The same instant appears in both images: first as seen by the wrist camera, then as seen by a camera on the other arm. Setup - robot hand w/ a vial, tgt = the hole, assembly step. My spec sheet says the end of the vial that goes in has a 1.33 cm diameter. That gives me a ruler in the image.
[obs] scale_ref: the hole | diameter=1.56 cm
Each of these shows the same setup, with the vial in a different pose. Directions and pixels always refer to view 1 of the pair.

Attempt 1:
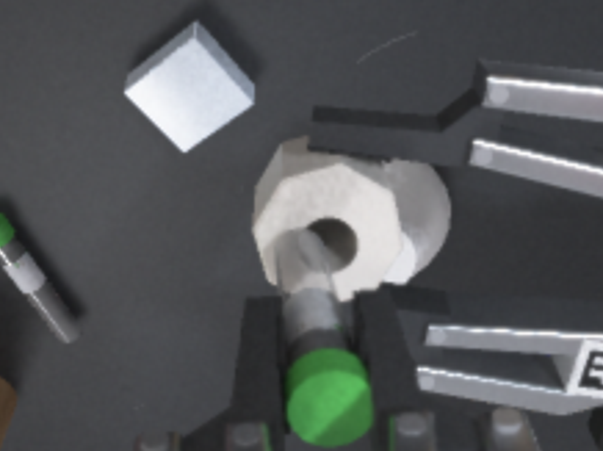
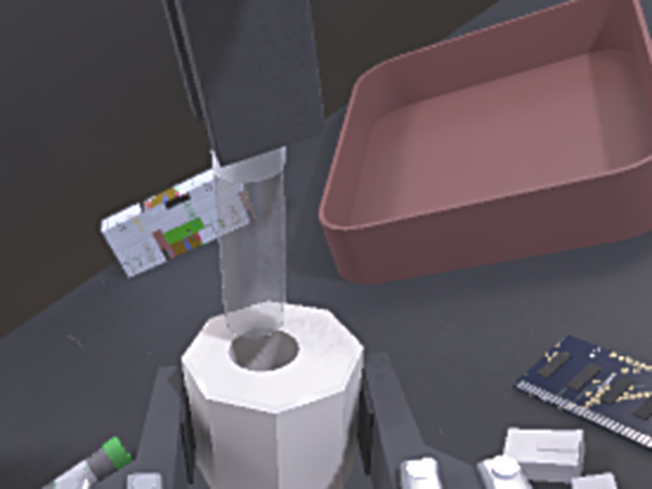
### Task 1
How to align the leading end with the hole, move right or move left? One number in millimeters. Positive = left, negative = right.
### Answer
-7.7
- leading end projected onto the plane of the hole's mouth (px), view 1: [298, 248]
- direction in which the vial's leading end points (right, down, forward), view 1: [-0.04, -0.48, 0.88]

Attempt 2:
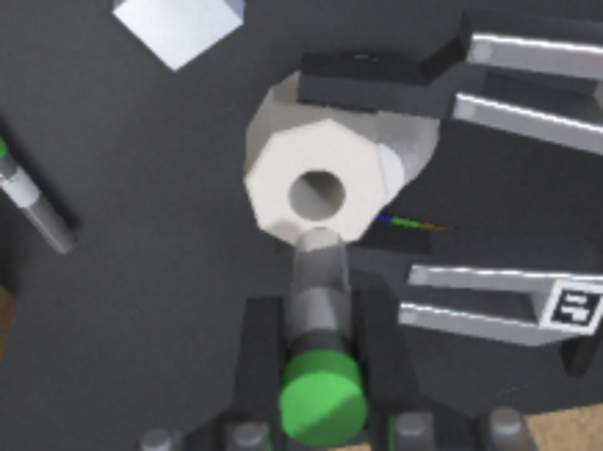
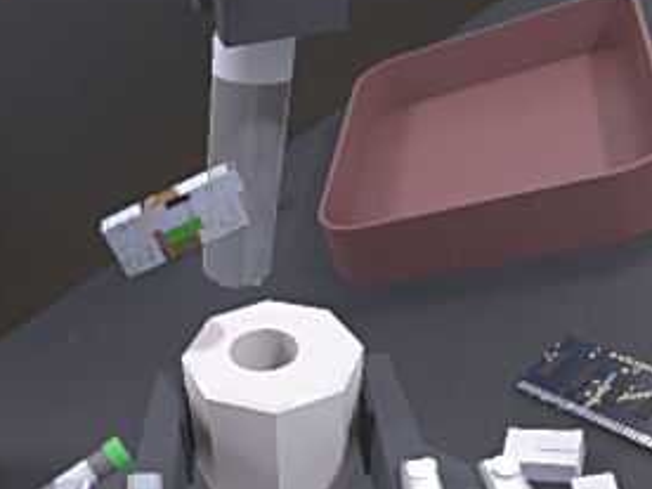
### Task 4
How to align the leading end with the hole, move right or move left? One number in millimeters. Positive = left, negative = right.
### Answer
-0.5
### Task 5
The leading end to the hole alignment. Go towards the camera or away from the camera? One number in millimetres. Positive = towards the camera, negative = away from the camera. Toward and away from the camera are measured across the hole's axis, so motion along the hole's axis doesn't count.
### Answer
4.8
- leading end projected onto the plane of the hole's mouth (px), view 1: [316, 211]
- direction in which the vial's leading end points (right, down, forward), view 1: [0.05, -0.49, 0.87]

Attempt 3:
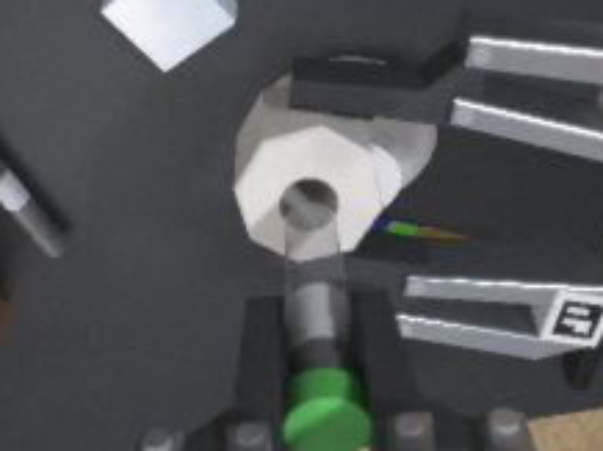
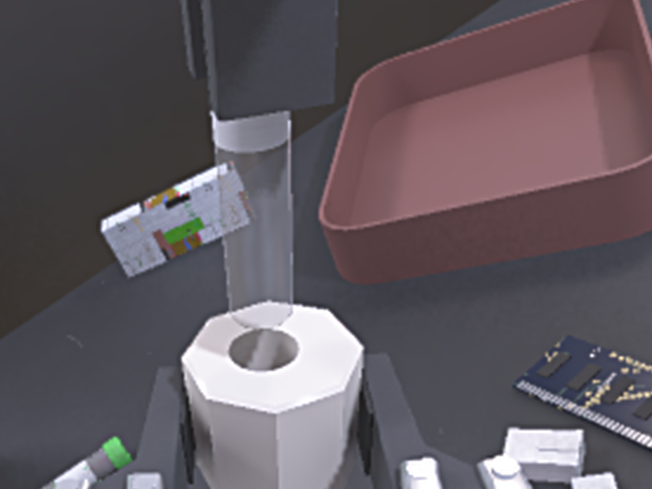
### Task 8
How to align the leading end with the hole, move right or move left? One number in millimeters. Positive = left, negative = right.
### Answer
0.0
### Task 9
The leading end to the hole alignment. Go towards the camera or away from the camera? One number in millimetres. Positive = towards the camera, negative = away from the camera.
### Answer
0.0
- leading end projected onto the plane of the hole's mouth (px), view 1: [308, 205]
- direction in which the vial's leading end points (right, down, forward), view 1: [0.00, -0.62, 0.78]
